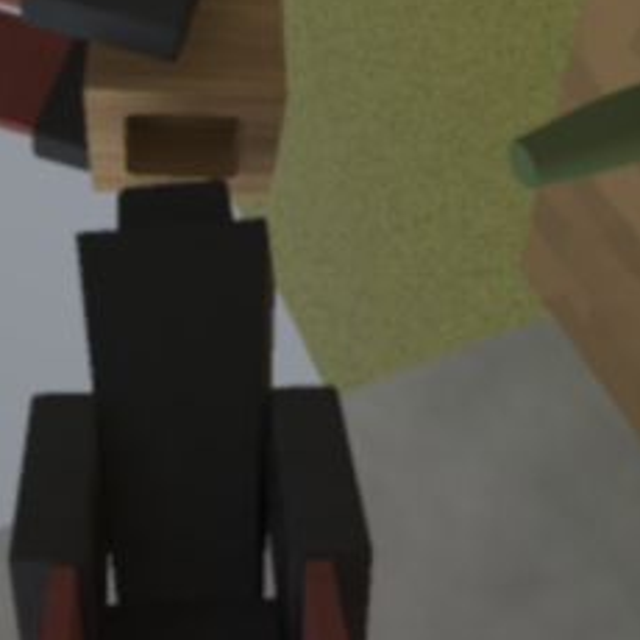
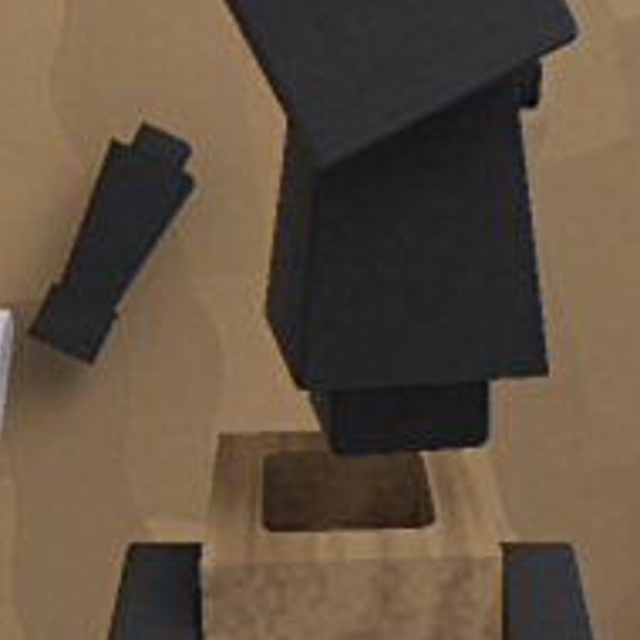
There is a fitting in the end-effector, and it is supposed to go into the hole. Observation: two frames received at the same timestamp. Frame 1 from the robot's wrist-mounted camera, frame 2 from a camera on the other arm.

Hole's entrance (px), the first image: [182, 147]
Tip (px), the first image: [178, 207]
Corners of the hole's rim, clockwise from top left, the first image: [123, 113], [245, 117], [237, 179], [125, 175]
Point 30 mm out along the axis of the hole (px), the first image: [177, 377]
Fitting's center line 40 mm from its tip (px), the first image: [190, 547]
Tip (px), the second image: [394, 423]
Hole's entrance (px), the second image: [346, 487]
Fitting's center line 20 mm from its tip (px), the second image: [397, 204]
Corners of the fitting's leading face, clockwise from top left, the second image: [310, 402], [446, 393], [487, 447], [335, 457]
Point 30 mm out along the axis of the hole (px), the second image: [341, 165]
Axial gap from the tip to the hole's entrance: 6.3 mm
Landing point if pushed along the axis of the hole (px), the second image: [395, 488]
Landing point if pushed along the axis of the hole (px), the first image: [179, 165]
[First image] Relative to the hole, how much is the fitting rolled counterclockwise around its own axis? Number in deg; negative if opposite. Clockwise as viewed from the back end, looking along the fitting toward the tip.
8
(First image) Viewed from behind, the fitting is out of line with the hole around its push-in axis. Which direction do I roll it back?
Clockwise
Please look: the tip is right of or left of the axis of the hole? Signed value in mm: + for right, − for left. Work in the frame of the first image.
-0.4
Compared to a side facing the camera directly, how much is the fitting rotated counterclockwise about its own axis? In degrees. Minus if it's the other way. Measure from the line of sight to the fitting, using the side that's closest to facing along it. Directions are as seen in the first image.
6
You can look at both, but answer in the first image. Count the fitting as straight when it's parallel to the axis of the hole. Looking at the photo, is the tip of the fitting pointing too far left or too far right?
It's pointing too far left.
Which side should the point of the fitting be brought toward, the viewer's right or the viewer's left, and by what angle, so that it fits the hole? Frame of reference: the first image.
The viewer's right, 3°
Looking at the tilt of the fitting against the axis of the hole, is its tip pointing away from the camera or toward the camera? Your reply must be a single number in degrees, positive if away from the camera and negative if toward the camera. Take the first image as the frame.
-1
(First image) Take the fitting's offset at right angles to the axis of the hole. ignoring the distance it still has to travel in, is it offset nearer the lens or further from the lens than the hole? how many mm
further from the lens, 4.4 mm
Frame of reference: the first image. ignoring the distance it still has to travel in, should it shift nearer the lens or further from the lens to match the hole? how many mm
nearer the lens, 4.4 mm
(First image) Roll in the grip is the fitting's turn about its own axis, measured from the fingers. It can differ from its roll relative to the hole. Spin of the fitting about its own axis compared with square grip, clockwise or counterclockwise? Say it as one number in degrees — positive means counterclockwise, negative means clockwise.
6
